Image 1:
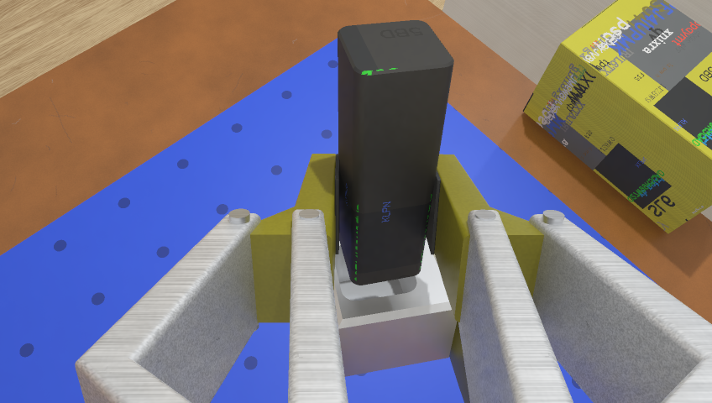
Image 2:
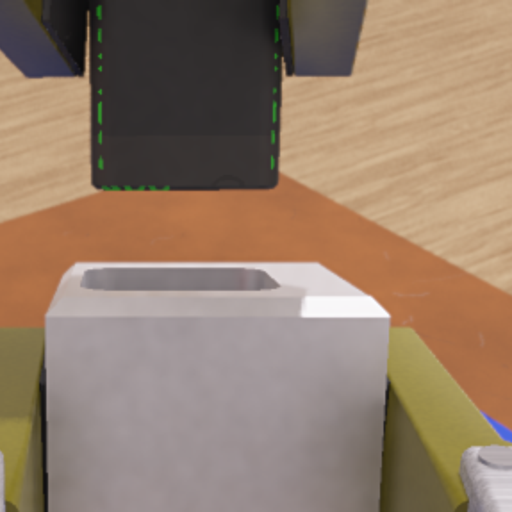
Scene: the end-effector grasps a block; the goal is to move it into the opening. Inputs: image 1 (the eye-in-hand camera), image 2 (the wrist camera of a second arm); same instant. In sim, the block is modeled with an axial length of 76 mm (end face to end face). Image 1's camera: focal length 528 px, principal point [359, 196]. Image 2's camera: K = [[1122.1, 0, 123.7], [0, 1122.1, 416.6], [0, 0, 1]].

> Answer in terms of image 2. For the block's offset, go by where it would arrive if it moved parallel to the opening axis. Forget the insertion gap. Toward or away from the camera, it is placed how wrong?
Too much toward the camera

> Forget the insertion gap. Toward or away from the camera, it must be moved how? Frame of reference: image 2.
Away from the camera

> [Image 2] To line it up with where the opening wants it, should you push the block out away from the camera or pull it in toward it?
Push out

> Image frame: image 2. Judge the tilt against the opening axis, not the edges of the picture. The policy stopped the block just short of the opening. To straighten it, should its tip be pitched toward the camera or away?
Its tip should be pitched toward the camera.

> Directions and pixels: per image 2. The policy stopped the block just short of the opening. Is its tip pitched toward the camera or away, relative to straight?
Its tip is pitched away from the camera.
